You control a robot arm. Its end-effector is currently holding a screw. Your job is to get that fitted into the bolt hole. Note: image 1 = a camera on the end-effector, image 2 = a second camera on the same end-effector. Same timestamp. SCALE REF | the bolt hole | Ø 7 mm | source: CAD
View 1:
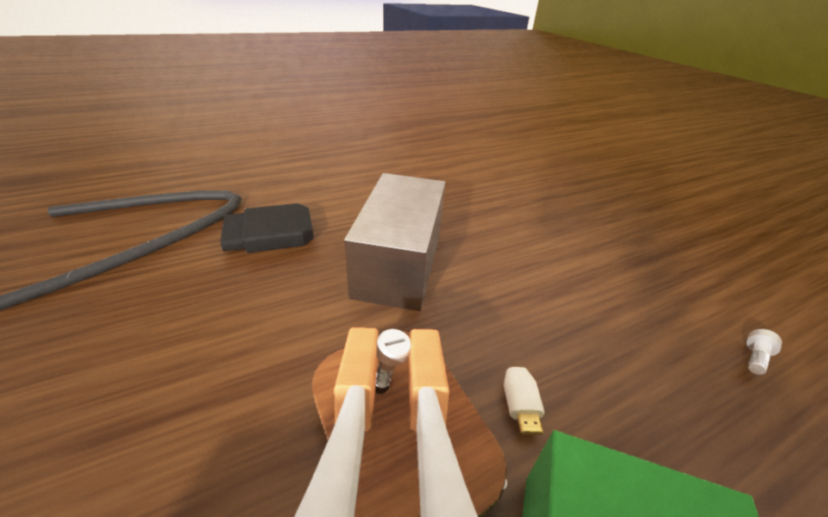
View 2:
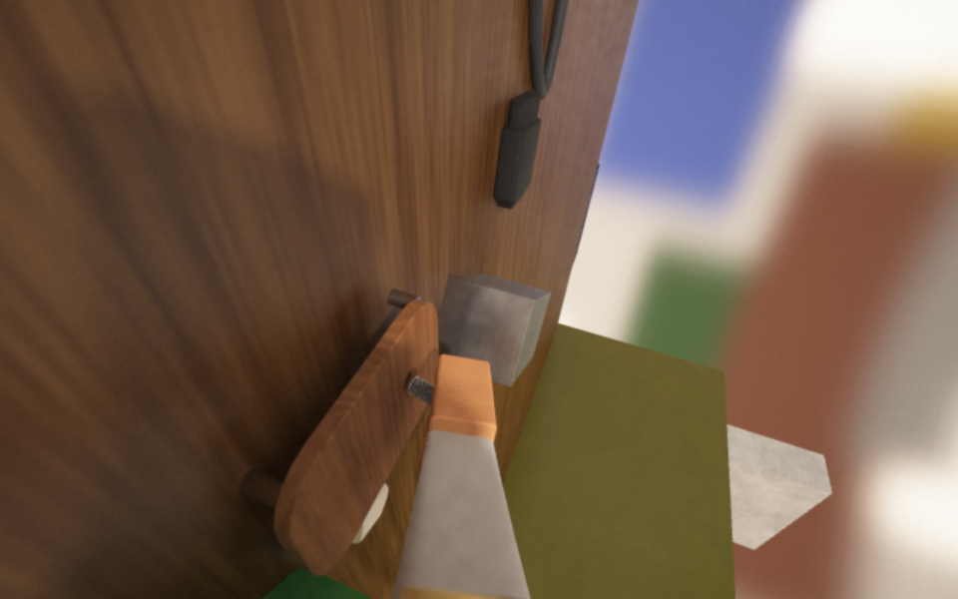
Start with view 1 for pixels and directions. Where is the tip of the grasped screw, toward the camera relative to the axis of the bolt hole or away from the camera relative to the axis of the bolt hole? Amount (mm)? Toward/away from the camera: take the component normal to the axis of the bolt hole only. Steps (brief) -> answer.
View 1: tip at [381, 380], bolt hole at [380, 383]
View 2: tip at [412, 384], bolt hole at [409, 382]
Let g be the gap along the axis, d the offset away from view 1's camera, and s the offset to the right in view 1
s ≈ 0.5 mm
In view 1 it looks 0.8 mm out along the axis: 0.55 g + 0.83 d = 0.8
In view 2 it looks 0.9 mm out along the axis: 0.95 g + 0.25 d + 0.18 s = 0.9
Solving: g = 0.7 mm, d = 0.5 mm
Final answer: Away, 0.5 mm

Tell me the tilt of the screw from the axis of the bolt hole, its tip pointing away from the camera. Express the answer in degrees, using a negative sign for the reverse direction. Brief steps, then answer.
Tip at [381, 380]
20 mm back along its center line: [393, 348]
If it were straight, that would be at [381, 345]
The difference has a component of 2.0 px toward the camera
At about 2.41 px/mm, that's 2.0 / 2.41 = 0.8 mm
Its back end leans asin(0.8 / 20) = 2° that way, so its tip points away from the camera
Final answer: +2

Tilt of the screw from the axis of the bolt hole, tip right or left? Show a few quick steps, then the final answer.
Tip at [381, 380]
20 mm back along its center line: [393, 348]
If it were straight, that would be at [381, 345]
The difference has a component of 11.8 px right
At about 3.02 px/mm, that's 11.8 / 3.02 = 3.9 mm
Its back end leans asin(3.9 / 20) = 11° that way, so its tip points left
Final answer: Left

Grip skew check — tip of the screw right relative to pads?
No
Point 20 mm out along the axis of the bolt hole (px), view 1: [379, 348]
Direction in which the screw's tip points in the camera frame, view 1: [-0.25, 0.74, 0.62]
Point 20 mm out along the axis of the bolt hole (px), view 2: [472, 404]
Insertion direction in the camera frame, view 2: [-0.93, -0.28, 0.23]
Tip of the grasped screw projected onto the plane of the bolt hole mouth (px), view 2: [410, 383]
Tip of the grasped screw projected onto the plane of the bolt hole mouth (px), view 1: [381, 381]
